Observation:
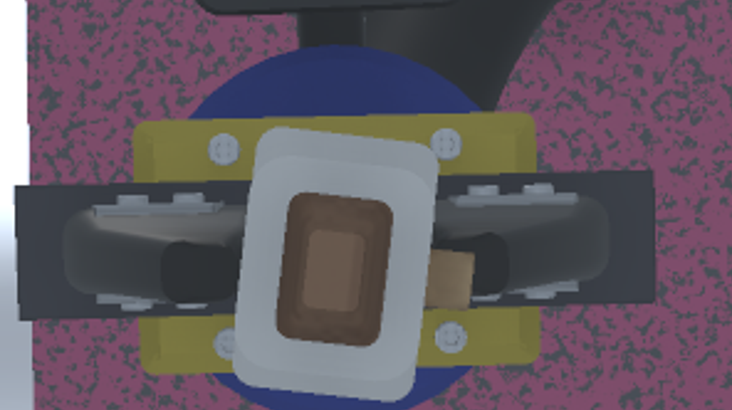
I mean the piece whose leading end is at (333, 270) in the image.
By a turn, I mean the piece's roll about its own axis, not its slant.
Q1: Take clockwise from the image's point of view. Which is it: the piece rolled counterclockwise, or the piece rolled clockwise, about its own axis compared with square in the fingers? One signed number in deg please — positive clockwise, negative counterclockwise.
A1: +8
